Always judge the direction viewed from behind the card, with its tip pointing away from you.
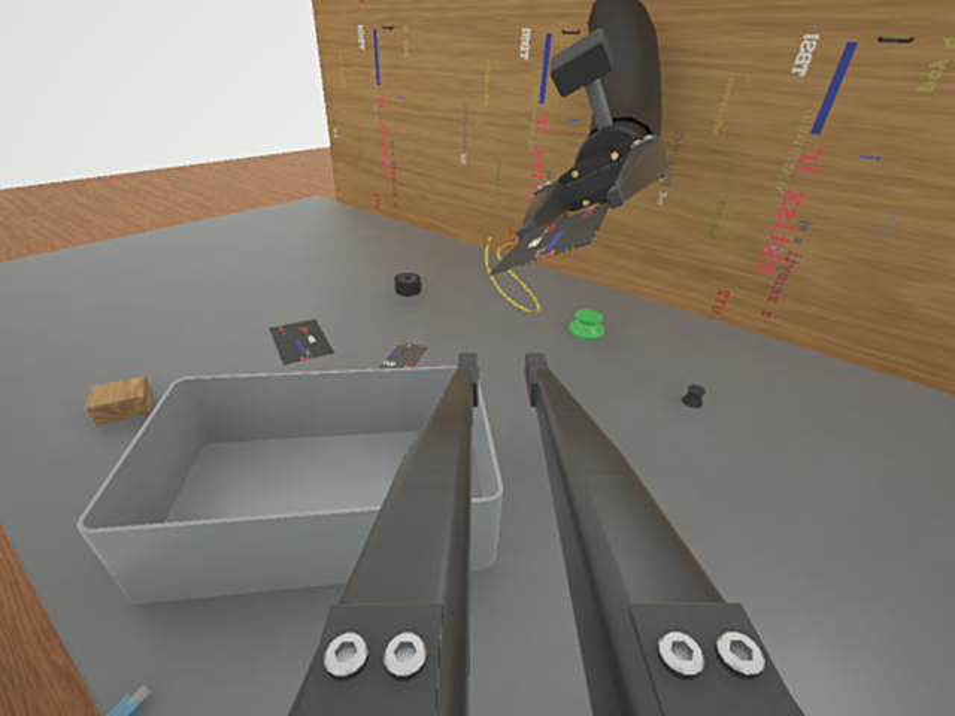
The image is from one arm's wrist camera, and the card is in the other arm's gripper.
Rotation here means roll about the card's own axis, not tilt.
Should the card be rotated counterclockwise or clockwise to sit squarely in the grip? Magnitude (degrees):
clockwise, 3°
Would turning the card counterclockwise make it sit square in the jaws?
no
